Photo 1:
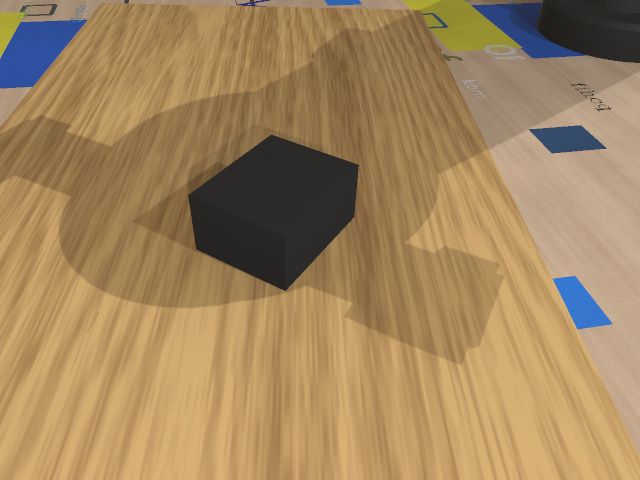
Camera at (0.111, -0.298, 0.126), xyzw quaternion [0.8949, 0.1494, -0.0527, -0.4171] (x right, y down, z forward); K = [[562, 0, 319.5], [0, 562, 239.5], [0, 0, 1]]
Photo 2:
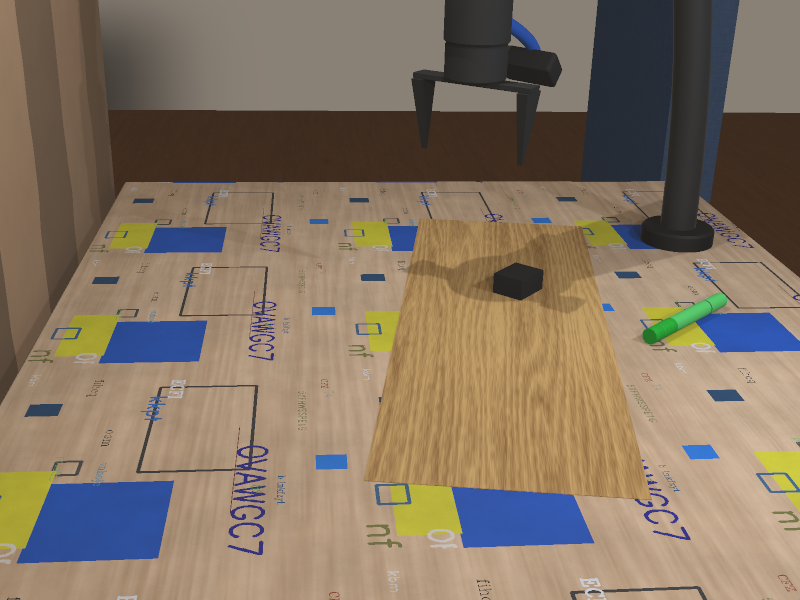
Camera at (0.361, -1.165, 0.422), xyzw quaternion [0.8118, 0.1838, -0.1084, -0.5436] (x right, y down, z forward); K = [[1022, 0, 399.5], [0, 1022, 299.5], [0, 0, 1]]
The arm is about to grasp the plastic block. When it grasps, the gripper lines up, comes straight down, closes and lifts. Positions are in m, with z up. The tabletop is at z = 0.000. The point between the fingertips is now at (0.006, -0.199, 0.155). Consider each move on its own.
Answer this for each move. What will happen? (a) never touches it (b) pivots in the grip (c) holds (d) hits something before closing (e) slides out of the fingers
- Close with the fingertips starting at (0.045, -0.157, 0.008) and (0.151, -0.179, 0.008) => d
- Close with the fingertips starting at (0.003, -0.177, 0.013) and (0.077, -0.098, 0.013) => e
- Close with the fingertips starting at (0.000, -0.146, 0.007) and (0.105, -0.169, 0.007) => c
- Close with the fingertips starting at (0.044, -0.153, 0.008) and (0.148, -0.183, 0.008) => d
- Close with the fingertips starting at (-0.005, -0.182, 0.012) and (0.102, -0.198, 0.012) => a
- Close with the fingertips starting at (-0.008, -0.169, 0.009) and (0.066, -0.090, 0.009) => a
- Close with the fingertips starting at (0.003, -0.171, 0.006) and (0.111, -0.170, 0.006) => c
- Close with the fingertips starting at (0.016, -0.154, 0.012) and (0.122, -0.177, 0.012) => c
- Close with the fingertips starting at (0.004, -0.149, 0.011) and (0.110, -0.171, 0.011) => c
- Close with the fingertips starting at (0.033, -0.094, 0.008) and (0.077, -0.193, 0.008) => e
